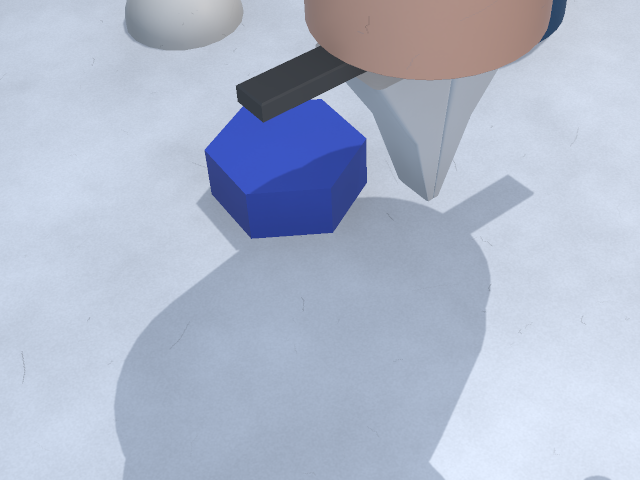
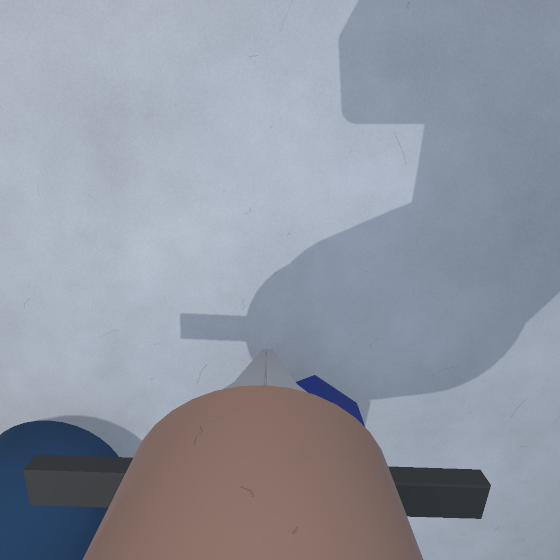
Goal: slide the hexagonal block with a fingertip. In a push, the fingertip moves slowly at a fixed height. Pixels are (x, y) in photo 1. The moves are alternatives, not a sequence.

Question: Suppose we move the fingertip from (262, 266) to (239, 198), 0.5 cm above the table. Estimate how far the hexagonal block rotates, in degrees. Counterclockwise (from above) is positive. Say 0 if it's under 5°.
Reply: -34

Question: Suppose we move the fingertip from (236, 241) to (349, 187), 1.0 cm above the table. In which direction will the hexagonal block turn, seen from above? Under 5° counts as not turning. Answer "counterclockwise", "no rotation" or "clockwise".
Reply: counterclockwise

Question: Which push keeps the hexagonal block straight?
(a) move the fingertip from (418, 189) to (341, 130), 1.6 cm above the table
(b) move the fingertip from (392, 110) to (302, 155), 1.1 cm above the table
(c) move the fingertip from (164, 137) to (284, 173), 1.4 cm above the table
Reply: (b)

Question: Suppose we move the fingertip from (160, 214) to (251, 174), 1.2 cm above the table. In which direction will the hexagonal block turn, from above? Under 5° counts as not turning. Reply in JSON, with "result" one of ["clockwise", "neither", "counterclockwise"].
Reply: {"result": "neither"}

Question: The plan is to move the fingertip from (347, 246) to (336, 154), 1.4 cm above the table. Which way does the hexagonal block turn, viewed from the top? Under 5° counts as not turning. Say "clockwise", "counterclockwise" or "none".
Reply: counterclockwise

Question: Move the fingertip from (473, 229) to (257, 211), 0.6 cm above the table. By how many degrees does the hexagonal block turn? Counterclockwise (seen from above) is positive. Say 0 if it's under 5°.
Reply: -49

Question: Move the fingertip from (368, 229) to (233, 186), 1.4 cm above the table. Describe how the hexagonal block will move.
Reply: It slides, and turns clockwise by about 25° (seen from above).

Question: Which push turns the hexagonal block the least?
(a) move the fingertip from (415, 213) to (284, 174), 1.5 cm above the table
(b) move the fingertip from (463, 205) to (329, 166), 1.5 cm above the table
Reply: (b)

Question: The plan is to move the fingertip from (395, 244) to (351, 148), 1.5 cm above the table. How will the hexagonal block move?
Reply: It slides, and turns counterclockwise by about 25° (seen from above).

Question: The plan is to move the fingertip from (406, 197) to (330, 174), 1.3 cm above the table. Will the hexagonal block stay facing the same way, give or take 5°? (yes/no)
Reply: yes
